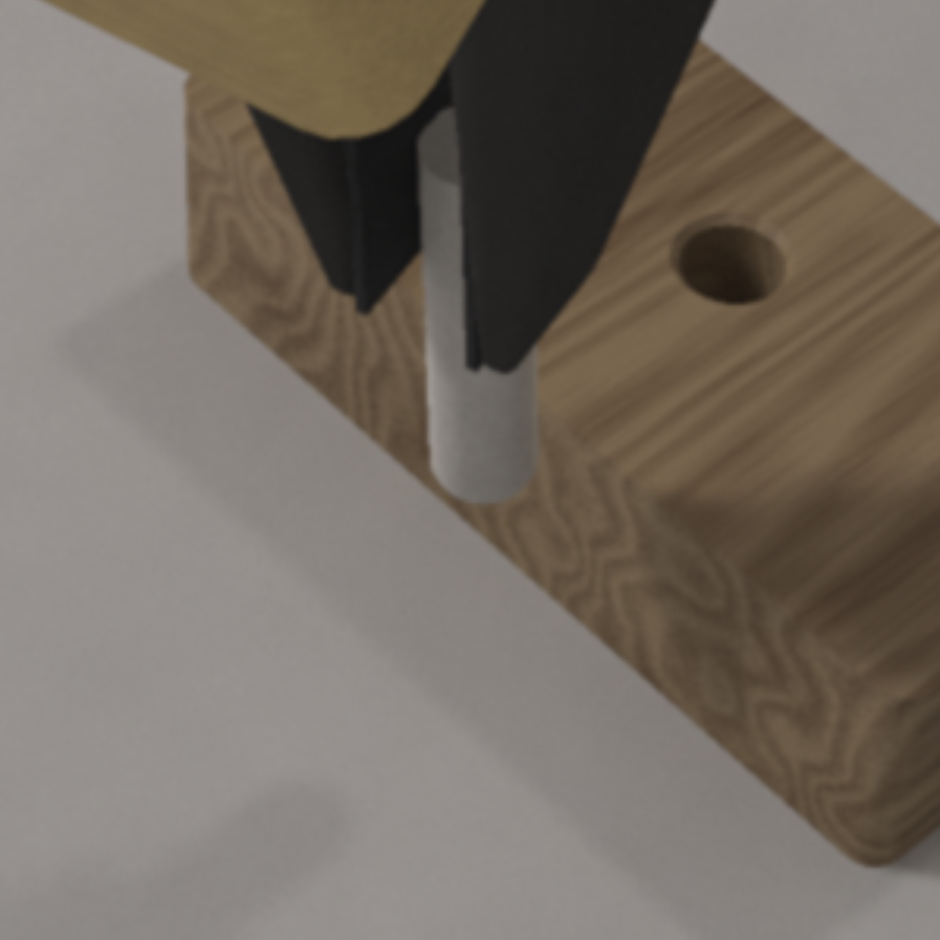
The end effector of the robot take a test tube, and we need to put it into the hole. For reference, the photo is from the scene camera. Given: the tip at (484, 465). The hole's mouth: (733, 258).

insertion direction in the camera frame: [-0.08, 0.66, 0.74]
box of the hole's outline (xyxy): [679, 219, 786, 298]
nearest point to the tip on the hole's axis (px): (739, 209)
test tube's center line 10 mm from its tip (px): (482, 381)
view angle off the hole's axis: 43°
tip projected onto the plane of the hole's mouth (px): (481, 514)
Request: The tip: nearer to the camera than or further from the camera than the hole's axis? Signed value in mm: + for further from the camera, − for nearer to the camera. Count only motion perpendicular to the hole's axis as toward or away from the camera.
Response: -29.6
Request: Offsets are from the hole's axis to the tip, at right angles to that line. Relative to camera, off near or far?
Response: Near
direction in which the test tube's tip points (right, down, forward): [-0.03, 0.65, 0.76]
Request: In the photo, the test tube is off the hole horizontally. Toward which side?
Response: The left side
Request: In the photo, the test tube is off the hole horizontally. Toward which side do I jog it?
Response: The right side
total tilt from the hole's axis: 3°
